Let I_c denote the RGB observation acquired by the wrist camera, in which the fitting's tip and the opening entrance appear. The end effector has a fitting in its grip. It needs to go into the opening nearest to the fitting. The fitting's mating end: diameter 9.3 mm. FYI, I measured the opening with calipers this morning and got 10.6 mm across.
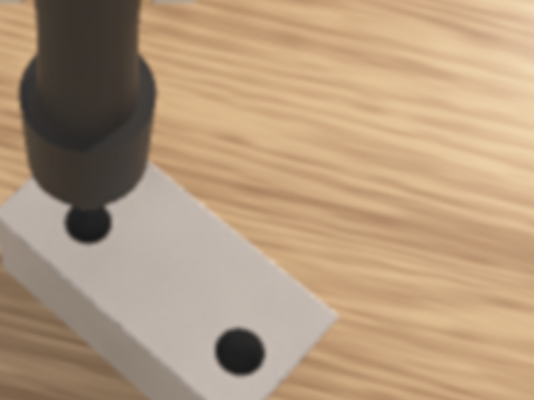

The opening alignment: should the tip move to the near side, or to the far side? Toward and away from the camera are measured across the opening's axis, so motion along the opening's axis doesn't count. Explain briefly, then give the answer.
Tip at (87, 191), opening at (88, 222)
Gap along the axis ≈ 11.5 mm
Pushed straight in, it lands at (87, 215)
Its miss has a component of 6.6 px to the far side
Scale that way ≈ 4.06 px/mm
Offset = 6.6 / 4.06 = 1.6 mm
=> Near side

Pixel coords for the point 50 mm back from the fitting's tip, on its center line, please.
(87, 36)

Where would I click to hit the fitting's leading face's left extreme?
(66, 191)

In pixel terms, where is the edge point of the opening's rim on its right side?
(111, 222)

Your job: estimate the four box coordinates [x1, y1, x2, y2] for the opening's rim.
[64, 201, 111, 243]

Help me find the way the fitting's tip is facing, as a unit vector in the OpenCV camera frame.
[0.00, 0.32, 0.95]

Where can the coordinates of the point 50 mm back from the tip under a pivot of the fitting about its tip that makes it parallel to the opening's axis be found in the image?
(87, 36)
